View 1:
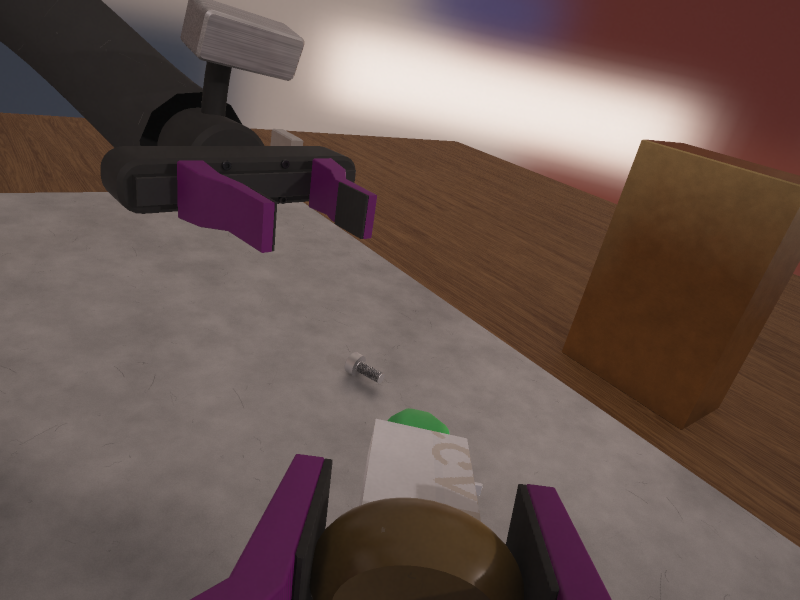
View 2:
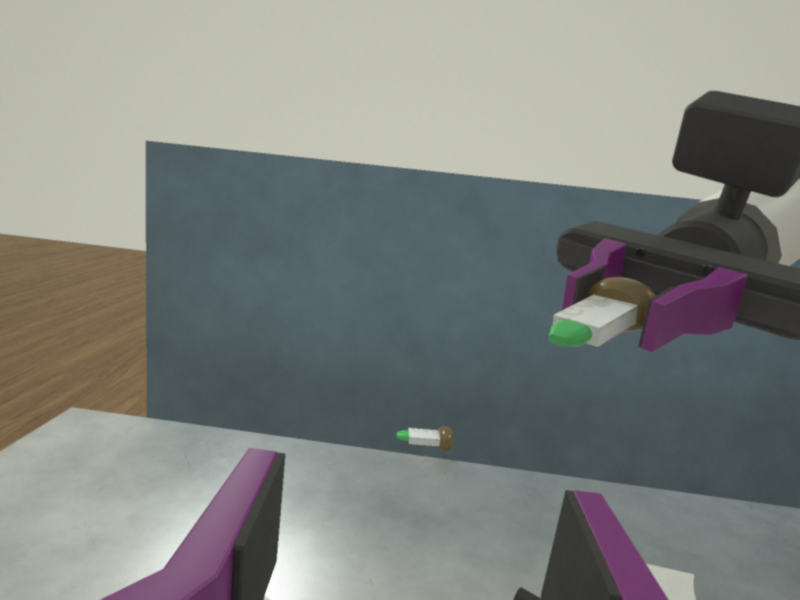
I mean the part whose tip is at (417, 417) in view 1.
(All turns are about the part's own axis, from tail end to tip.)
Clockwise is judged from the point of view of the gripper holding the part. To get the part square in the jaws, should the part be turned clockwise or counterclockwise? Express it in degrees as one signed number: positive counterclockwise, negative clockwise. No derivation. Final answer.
5
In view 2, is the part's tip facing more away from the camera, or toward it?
toward
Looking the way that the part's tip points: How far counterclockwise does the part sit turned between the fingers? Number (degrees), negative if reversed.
-5
